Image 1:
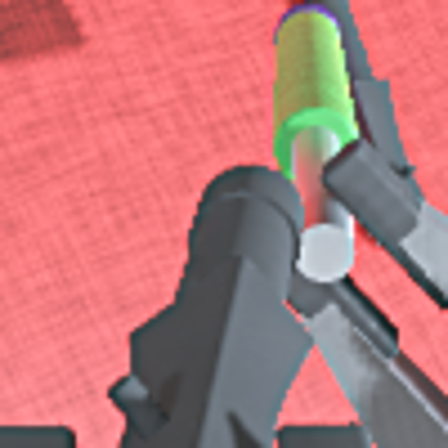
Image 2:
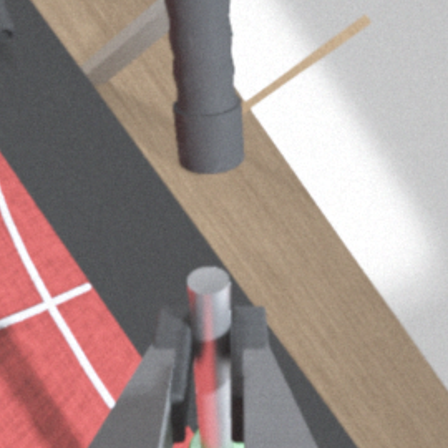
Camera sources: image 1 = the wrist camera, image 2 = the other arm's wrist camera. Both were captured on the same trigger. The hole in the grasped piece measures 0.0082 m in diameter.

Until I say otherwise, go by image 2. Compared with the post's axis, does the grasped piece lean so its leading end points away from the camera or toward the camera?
Toward
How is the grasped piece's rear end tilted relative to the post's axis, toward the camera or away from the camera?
Away
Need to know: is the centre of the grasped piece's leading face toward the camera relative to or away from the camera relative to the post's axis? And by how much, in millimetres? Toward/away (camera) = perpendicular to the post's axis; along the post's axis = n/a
Away, 14 mm
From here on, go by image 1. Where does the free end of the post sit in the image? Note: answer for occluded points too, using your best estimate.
(324, 253)
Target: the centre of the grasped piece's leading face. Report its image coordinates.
(251, 214)
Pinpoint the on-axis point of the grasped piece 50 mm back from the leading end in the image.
(207, 396)
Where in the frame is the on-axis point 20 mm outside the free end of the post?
(329, 311)
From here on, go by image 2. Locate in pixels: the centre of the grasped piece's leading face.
(211, 159)
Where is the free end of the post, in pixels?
(208, 280)
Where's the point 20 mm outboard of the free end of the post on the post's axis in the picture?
(203, 186)
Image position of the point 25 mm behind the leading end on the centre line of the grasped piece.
(200, 24)
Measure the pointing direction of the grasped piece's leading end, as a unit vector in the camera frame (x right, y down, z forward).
[0.07, 0.86, 0.50]
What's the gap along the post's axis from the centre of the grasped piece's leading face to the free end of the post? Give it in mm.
17 mm
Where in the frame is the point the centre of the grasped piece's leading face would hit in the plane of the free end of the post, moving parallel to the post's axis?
(215, 235)
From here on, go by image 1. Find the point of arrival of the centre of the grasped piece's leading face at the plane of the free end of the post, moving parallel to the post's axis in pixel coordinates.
(253, 171)
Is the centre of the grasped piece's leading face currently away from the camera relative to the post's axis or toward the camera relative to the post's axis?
Toward
